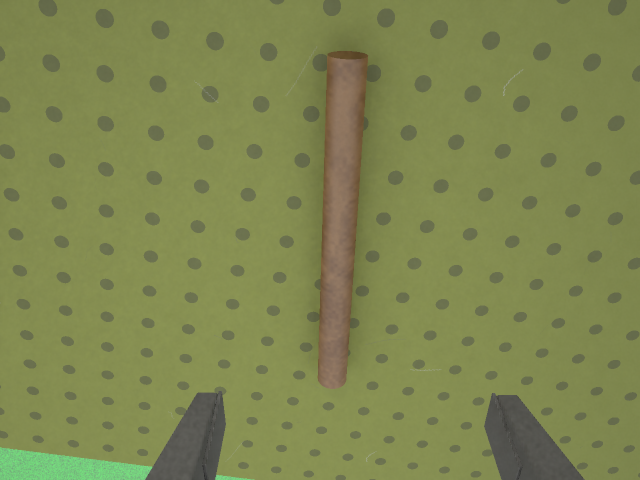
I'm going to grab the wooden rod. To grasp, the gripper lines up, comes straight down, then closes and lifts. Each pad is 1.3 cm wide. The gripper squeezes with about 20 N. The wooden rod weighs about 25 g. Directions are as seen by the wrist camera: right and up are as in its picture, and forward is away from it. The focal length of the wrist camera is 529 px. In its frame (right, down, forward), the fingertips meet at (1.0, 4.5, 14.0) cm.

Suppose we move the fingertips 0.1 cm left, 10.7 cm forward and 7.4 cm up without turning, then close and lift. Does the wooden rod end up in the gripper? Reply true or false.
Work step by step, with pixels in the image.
Open fingertips: (262, 177) and (412, 178)
Their height above the table: 0.9 cm
Way in: clear.
The fingers overlap it by 0.8 cm from their tips.
Width at the pads: 1.6 cm
Once gripped, the pads press on it about 5° from head-on.
Weight: about 25 g
Center of mass: (338, 244), 3.7 cm horizontally from the middle of where it's gripped
The pads can hold that.
Answer: true

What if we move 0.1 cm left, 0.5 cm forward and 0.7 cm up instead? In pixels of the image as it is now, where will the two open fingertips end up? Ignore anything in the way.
(222, 377) and (477, 379)

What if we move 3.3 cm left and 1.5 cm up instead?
(100, 349) and (363, 351)

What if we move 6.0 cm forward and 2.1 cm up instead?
(252, 302) and (437, 303)

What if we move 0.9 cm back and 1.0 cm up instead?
(217, 380) and (499, 382)

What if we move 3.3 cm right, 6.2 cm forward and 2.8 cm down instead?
(340, 430) and (522, 431)
